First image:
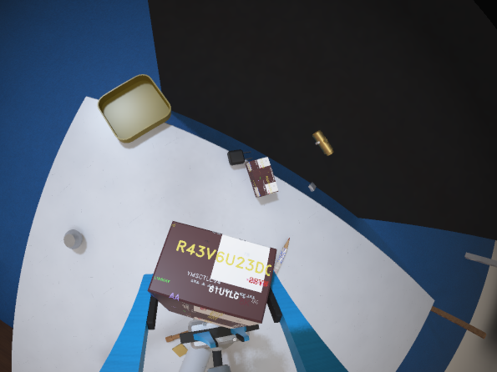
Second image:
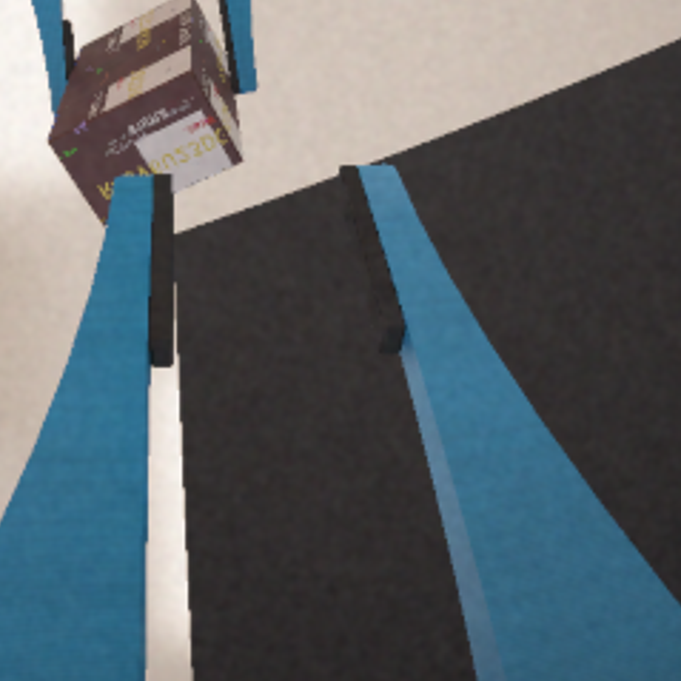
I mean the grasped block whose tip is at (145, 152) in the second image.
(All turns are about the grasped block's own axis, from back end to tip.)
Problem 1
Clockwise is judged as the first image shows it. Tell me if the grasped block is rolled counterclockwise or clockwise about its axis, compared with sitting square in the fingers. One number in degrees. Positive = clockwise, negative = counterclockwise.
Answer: 19
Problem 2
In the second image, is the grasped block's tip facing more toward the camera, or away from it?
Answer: Toward
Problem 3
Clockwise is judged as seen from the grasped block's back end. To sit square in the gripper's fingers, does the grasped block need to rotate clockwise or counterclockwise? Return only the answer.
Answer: Counterclockwise
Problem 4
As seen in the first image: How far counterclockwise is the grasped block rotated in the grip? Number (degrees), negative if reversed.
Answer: -19
